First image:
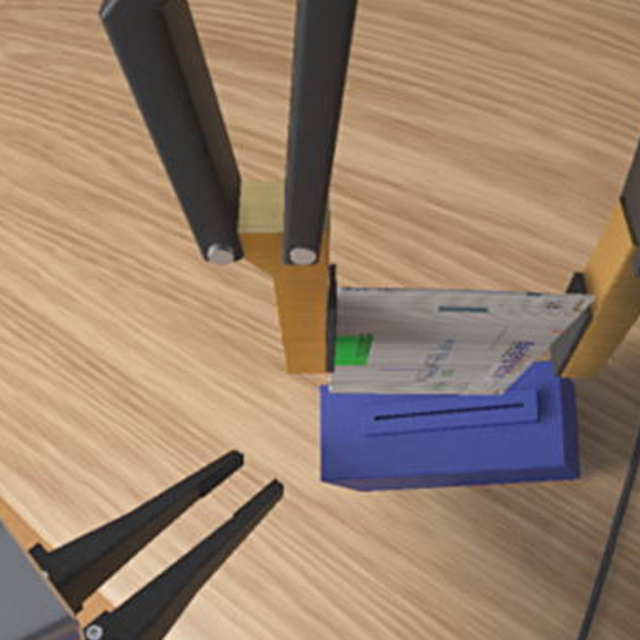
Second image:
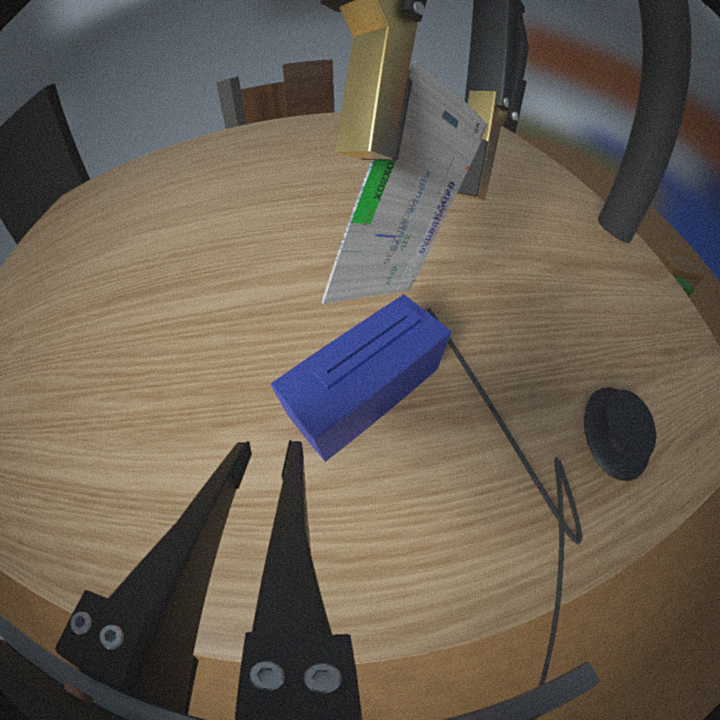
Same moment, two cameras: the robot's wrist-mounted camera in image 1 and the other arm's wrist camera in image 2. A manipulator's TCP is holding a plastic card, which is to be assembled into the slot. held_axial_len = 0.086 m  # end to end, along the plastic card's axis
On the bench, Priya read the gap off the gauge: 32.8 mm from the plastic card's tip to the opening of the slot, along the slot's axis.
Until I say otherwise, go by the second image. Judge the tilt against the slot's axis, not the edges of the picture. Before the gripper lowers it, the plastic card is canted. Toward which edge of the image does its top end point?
Right
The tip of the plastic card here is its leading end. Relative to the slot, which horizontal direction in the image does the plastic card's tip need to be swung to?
Right
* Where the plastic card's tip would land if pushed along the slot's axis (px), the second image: x=371, y=342
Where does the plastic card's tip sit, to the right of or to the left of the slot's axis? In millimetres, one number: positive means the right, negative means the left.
0
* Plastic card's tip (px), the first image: x=416, y=392
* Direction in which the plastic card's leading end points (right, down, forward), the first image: [0.00, 0.14, 0.99]
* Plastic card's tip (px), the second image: x=372, y=295
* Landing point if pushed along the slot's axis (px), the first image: x=446, y=412
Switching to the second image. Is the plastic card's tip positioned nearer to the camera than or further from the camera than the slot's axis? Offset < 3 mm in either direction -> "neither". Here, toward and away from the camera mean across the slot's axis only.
neither
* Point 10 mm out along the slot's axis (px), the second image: x=371, y=329
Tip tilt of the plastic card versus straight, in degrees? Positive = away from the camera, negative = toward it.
-19°
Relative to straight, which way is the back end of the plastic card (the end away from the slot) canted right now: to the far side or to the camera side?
Far side
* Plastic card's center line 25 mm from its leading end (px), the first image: x=428, y=370
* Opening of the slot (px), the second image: x=370, y=341
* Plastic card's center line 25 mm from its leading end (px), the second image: x=395, y=241
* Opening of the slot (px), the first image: x=446, y=411
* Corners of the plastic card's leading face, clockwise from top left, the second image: x=324, y=302, x=407, y=290, x=408, y=291, x=326, y=304
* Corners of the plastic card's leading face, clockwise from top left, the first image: x=333, y=390, x=496, y=392, x=496, y=395, x=333, y=393
